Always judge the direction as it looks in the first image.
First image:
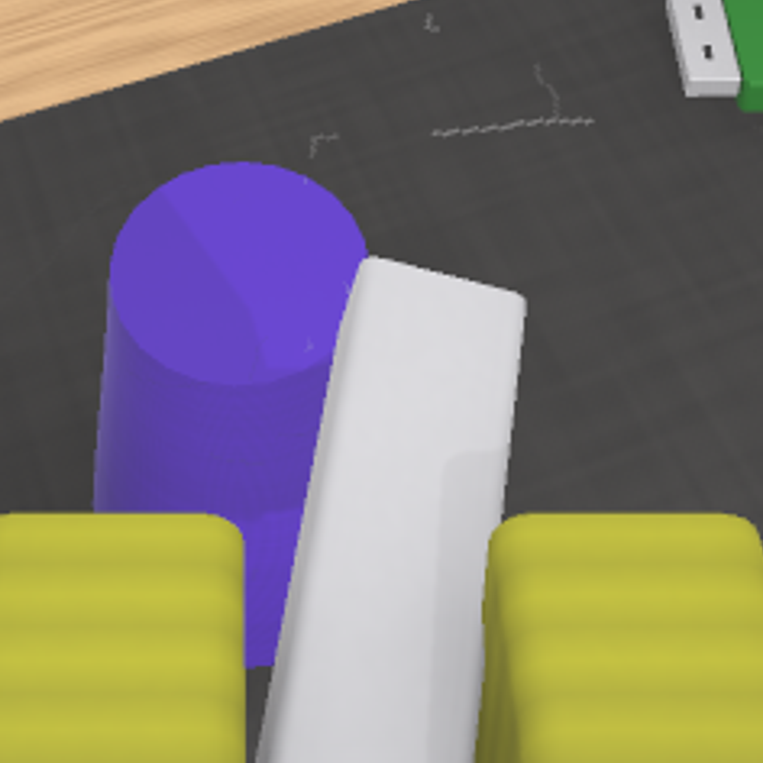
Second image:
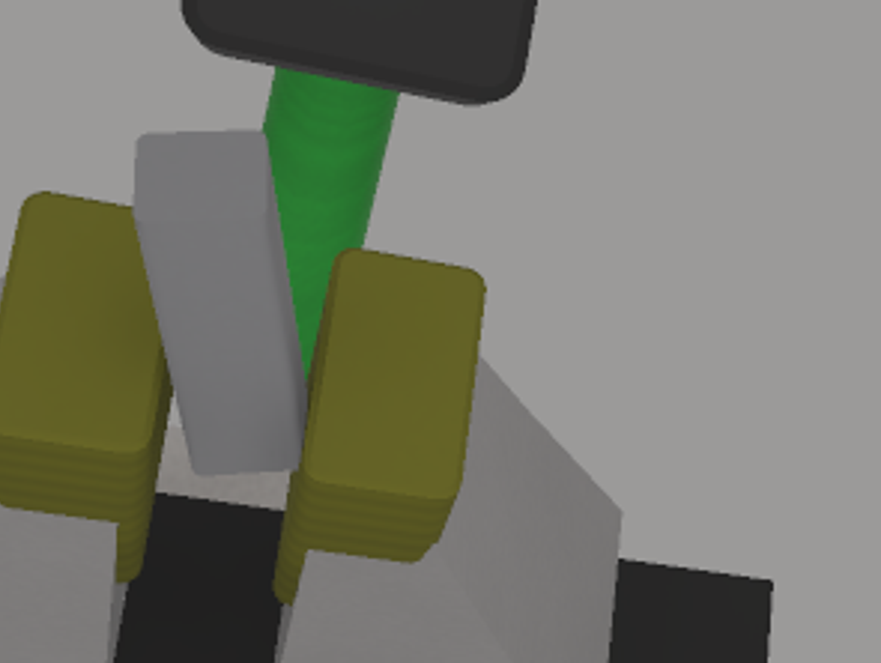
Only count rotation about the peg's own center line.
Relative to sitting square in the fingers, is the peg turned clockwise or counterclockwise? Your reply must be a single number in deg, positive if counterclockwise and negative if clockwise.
-7
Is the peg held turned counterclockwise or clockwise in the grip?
Clockwise
